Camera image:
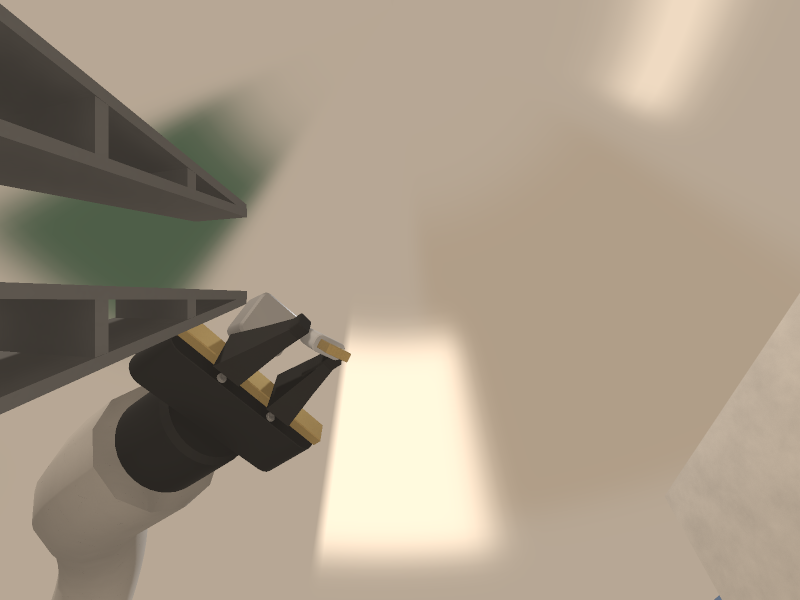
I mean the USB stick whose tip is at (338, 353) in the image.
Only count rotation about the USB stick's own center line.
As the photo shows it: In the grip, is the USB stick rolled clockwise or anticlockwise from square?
Anticlockwise
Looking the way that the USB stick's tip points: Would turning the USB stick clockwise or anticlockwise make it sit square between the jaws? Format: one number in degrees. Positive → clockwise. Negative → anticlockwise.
-17
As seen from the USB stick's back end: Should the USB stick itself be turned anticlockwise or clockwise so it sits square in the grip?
Anticlockwise
